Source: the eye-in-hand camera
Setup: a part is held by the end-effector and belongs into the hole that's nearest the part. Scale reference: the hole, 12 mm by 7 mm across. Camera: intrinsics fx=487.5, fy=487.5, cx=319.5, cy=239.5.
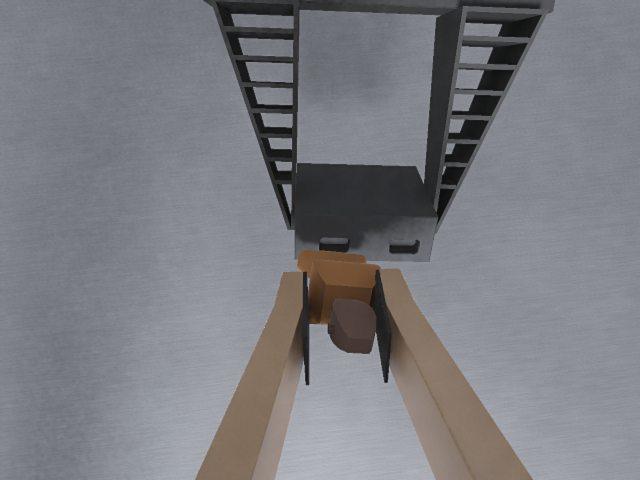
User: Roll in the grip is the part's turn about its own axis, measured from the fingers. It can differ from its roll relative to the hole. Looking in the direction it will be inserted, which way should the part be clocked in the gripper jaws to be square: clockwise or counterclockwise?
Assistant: Counterclockwise
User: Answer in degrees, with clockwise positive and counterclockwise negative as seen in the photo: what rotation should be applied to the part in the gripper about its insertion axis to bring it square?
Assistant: -10°
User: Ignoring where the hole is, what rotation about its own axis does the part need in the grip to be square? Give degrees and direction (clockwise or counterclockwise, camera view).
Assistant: 10° counterclockwise
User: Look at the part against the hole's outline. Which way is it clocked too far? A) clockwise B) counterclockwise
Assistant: A
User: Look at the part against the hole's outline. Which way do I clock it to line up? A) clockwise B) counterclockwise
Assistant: B
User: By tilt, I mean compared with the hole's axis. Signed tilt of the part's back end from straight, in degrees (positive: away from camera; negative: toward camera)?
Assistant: -11°
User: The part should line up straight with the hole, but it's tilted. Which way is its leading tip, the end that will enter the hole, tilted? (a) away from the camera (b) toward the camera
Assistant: a
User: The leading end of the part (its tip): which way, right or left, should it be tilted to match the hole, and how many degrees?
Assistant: Right, 6°
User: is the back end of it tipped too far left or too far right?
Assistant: right
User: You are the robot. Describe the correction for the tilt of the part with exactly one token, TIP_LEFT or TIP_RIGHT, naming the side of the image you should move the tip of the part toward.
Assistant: TIP_RIGHT
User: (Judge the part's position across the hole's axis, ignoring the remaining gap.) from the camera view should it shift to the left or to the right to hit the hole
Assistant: to the right
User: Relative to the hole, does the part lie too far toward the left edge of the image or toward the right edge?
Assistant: It lies too far toward the left edge.
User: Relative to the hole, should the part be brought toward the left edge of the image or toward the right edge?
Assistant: It should be brought toward the right edge.
